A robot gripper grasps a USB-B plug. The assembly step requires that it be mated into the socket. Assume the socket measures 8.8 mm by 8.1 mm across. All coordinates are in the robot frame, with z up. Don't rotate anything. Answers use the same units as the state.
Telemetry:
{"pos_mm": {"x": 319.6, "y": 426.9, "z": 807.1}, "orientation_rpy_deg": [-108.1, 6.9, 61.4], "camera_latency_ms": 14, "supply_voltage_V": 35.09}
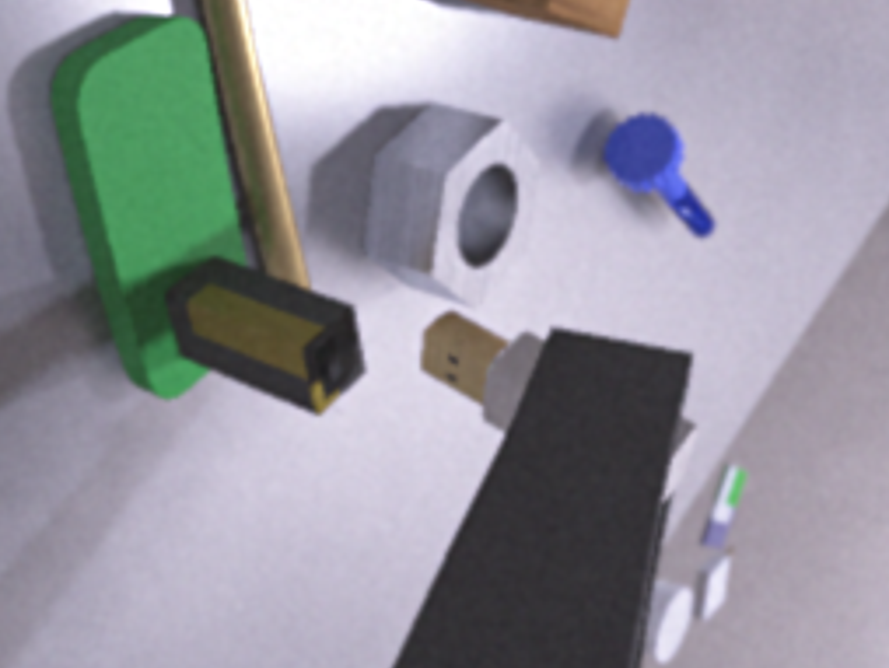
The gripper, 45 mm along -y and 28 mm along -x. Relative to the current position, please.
{"x": -28.0, "y": -45.0, "z": 0.0}
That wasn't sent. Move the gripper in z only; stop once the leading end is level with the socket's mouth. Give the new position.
{"x": 319.6, "y": 426.9, "z": 798.1}
